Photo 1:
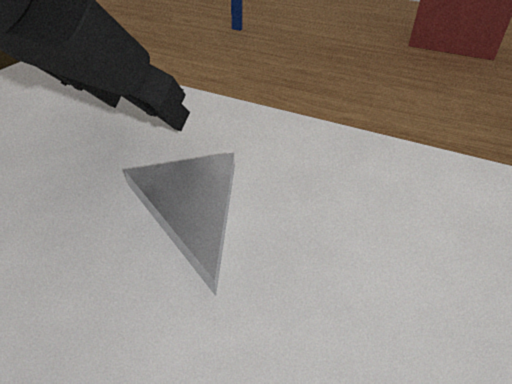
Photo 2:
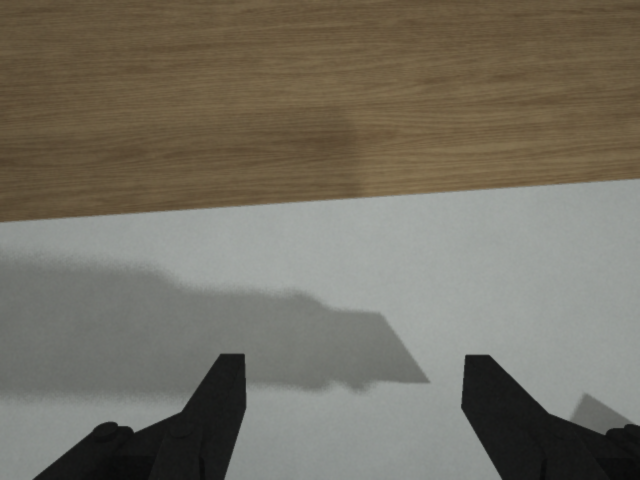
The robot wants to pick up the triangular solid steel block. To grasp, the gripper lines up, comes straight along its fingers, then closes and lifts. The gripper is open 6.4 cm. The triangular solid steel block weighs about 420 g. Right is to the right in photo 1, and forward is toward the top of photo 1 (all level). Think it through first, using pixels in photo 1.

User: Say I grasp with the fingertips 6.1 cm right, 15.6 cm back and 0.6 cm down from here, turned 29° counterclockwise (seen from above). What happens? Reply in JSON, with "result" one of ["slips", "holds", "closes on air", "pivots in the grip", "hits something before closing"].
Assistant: Open fingertips: [143, 258] and [263, 263]
Their height above the table: 1.0 cm
Way in: clear.
The fingers overlap it by 1.1 cm from their tips.
Width at the pads: 1.5 cm
Once gripped, the pads press on it about 25° from head-on.
Weight: about 420 g
Center of mass: [191, 200]
That's more twist than the pads can resist.
Answer: {"result": "pivots in the grip"}
